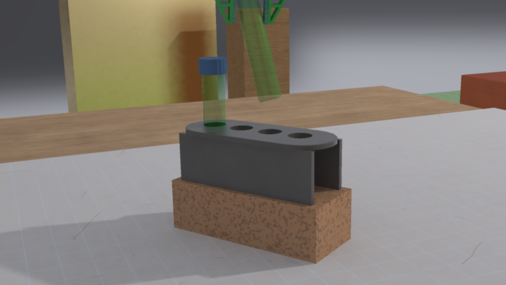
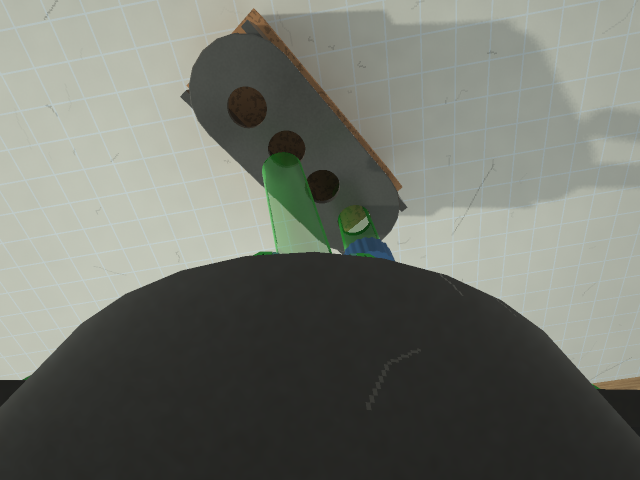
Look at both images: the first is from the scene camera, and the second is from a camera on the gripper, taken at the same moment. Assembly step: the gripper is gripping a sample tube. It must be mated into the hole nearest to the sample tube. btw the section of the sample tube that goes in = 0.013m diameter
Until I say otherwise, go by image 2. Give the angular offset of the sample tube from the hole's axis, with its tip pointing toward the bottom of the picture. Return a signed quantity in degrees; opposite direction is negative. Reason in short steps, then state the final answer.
Tip at (281, 169)
30 mm back along its center line: (297, 226)
If it were straight, that would be at (276, 203)
The difference has a component of 25.5 px toward the bottom of the picture
At about 3.58 px/mm, that's 25.5 / 3.58 = 7.1 mm
Its rear end leans asin(7.1 / 30) = 14° that way, so its tip points toward the top of the picture
Answer: -14
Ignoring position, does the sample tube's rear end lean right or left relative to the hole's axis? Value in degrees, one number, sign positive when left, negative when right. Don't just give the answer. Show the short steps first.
Tip at (281, 169)
30 mm back along its center line: (297, 226)
If it were straight, that would be at (276, 203)
The difference has a component of 19.2 px right
At about 3.9 px/mm, that's 19.2 / 3.9 = 4.9 mm
Its rear end leans asin(4.9 / 30) = 9° that way, so its tip points left
Answer: -9
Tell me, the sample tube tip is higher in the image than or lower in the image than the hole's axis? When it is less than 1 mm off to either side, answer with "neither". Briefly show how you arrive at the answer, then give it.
Tip at (281, 169), hole at (286, 149)
Gap along the axis ≈ 17.5 mm
Pushed straight in, it lands at (284, 155)
Its miss has a component of 5.6 px toward the bottom of the picture
Scale that way ≈ 2.74 px/mm
Offset = 5.6 / 2.74 = 2.0 mm
Answer: lower
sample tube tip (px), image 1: (270, 99)
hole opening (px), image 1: (269, 131)
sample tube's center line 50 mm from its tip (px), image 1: (249, 11)
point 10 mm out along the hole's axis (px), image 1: (269, 114)
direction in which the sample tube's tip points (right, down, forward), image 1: [0.23, 0.97, 0.04]
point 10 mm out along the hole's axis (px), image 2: (285, 156)
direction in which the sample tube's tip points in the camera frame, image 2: [-0.20, -0.66, 0.73]
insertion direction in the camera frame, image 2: [-0.04, -0.47, 0.88]
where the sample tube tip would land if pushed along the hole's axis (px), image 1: (270, 130)
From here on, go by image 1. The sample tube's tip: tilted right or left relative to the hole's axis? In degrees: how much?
right, 13 deg
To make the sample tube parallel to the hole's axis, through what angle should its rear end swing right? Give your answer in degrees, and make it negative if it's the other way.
+13
